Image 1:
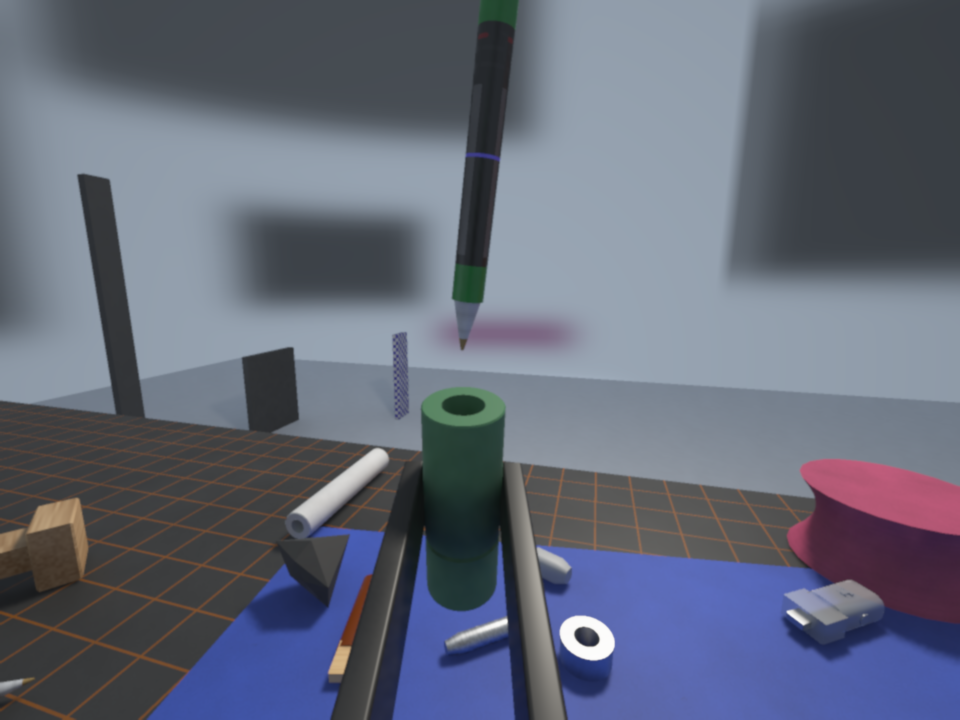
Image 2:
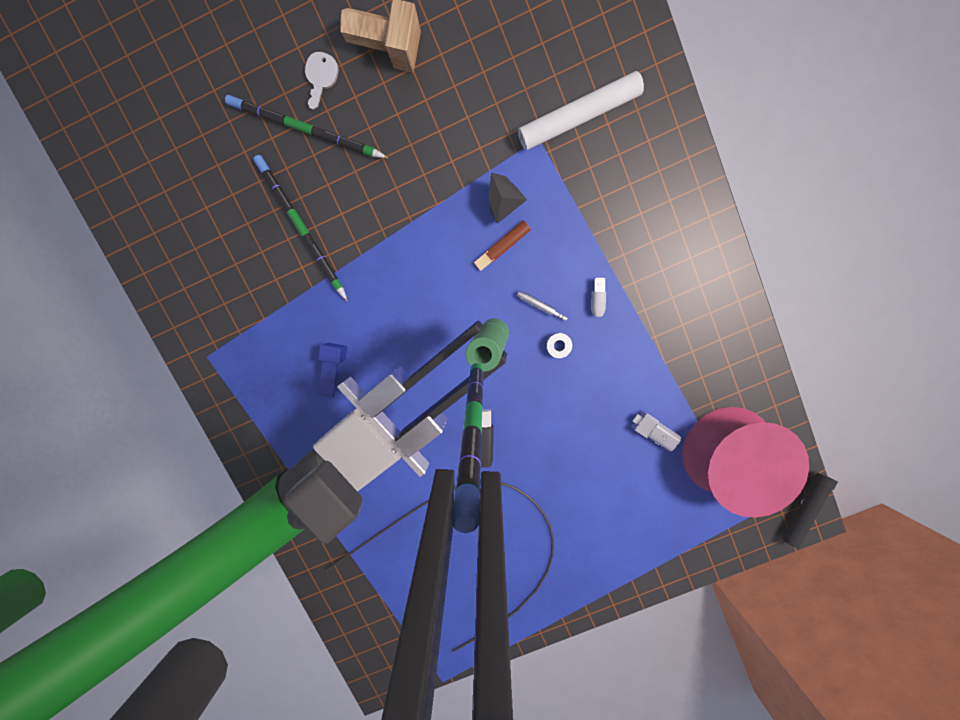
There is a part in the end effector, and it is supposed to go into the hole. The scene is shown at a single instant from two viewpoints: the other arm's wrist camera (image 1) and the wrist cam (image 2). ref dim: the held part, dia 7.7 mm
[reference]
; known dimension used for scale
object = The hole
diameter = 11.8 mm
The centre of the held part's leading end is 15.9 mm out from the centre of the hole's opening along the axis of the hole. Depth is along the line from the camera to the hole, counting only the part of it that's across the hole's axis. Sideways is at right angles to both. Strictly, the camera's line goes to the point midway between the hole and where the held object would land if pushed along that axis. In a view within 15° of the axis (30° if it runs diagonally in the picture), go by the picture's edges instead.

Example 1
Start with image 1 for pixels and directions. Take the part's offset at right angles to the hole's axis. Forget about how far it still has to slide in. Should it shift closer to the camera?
No
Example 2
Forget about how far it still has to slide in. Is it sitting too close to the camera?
Yes
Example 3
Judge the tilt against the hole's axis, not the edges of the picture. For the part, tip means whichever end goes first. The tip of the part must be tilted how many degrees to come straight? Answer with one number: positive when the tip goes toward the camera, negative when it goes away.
-5°
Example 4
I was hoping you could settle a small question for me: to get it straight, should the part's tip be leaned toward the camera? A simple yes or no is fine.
No
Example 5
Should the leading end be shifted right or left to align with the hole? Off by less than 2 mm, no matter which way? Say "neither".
neither
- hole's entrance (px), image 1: x=463, y=404
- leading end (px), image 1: x=462, y=350
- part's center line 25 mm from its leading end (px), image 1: x=473, y=246
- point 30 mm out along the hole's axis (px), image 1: x=464, y=293
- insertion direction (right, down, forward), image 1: [-0.02, 0.93, 0.38]
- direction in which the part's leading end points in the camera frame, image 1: [-0.12, 0.95, 0.29]
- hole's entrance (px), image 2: x=482, y=354
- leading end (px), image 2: x=477, y=362
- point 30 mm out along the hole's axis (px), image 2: x=475, y=369
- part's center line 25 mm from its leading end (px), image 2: x=476, y=376
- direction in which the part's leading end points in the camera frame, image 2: [0.02, -0.30, 0.95]
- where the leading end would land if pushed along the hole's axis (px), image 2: x=481, y=355
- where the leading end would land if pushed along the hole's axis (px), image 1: x=461, y=406
